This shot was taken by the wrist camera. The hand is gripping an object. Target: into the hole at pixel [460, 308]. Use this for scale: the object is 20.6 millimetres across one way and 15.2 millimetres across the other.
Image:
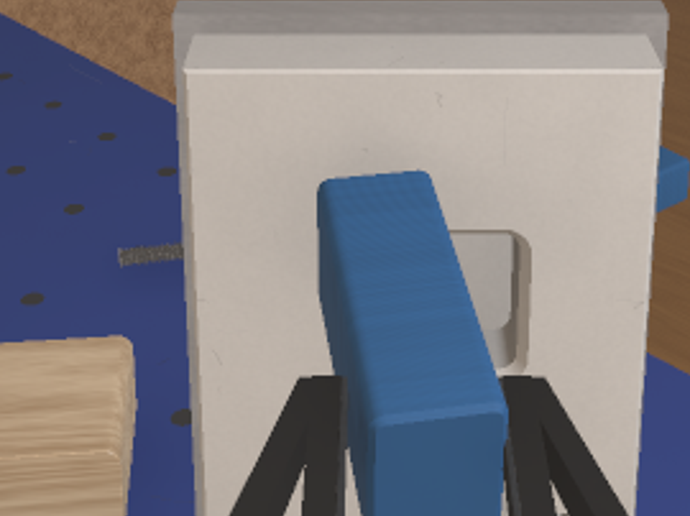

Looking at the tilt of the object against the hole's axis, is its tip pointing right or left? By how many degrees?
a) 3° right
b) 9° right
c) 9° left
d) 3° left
c

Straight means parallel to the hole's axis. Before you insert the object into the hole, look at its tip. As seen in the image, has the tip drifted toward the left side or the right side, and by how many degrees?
The left side, 9 degrees

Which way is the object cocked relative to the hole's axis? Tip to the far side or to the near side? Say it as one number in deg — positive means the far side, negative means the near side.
-9

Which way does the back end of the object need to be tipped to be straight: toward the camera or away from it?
The back end needs to be tipped toward the camera.

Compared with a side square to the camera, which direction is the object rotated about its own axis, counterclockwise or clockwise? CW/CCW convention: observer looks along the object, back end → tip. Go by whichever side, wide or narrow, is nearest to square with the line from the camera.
Clockwise

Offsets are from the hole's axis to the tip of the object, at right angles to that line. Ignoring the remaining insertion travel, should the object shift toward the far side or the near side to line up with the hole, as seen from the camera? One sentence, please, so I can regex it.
It should shift toward the far side.

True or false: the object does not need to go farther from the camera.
False
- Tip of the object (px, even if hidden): x=373, y=233
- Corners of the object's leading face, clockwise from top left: x=321, y=180, x=425, y=170, x=421, y=283, x=322, y=293
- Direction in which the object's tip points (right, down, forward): [-0.17, -0.44, 0.88]
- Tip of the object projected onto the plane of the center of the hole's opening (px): x=373, y=217
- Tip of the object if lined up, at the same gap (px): x=461, y=325
